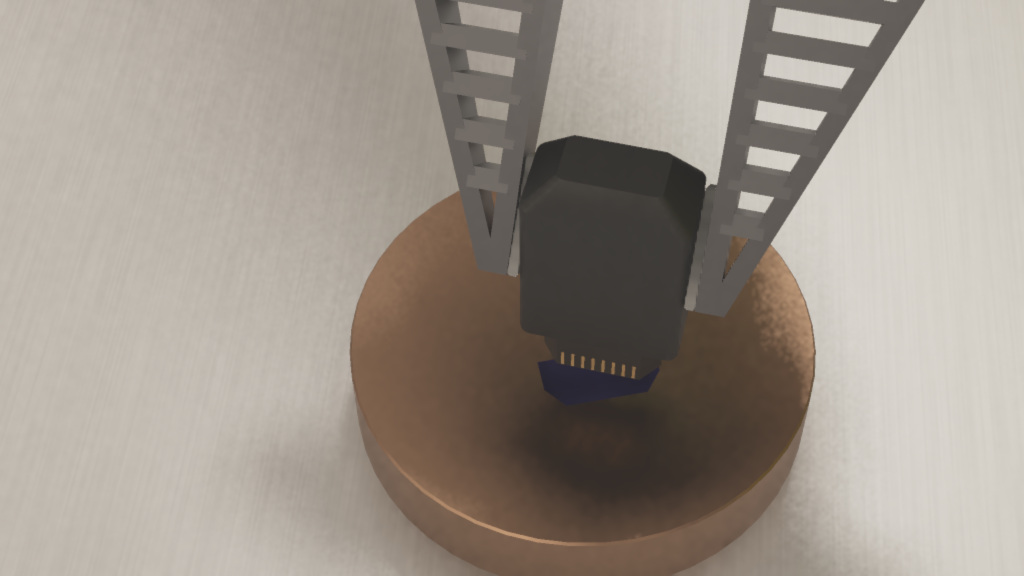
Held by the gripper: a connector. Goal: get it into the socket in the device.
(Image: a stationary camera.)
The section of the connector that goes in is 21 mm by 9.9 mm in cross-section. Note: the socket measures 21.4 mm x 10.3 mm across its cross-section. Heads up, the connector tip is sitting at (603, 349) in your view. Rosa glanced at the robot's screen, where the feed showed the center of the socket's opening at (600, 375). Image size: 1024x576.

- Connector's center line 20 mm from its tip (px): (607, 281)
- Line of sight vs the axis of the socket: 34°
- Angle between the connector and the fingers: 44°
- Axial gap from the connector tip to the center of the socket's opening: 0.96 cm
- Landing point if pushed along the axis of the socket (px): (602, 379)
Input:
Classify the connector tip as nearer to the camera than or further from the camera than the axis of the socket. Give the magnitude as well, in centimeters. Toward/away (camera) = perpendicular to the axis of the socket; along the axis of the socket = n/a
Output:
0.09 cm nearer
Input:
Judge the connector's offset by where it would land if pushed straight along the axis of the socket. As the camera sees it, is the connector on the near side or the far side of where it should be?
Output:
the near side
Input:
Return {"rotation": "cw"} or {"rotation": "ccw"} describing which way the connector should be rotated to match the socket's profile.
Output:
{"rotation": "ccw"}
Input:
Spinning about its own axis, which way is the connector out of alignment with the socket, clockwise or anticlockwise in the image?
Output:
It's out clockwise.
